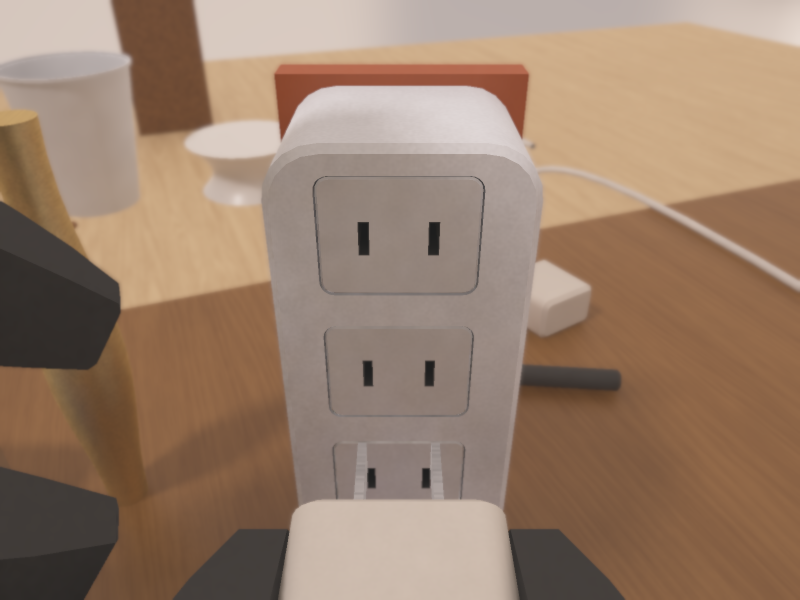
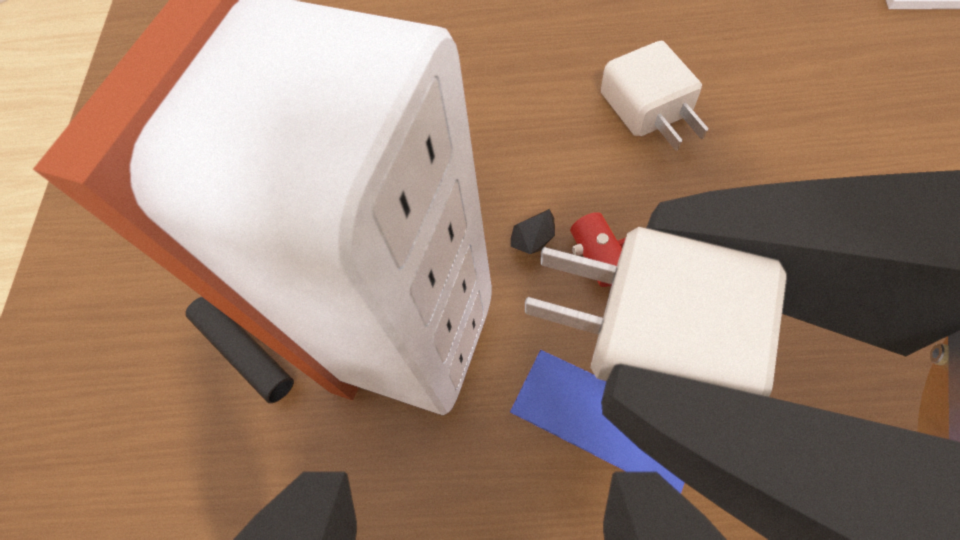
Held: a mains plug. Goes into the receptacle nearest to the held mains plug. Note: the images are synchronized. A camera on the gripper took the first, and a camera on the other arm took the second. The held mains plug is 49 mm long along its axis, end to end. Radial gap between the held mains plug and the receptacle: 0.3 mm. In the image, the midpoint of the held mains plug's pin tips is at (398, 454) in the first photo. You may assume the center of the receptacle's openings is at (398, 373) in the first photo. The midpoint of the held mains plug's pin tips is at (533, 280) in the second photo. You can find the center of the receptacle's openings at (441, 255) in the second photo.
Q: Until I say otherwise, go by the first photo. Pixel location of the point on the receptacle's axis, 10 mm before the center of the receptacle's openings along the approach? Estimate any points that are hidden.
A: (398, 406)
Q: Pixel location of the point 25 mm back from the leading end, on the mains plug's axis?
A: (398, 583)
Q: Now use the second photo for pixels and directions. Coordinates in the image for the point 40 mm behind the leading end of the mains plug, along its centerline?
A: (717, 330)
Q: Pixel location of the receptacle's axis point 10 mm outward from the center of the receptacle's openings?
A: (482, 266)
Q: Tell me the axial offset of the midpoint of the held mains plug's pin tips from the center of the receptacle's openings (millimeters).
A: 22.3 mm
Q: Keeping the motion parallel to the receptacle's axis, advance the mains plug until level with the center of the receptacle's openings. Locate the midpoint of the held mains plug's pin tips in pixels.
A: (441, 255)
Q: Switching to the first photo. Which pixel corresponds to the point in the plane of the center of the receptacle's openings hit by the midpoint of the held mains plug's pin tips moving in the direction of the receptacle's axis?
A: (398, 373)
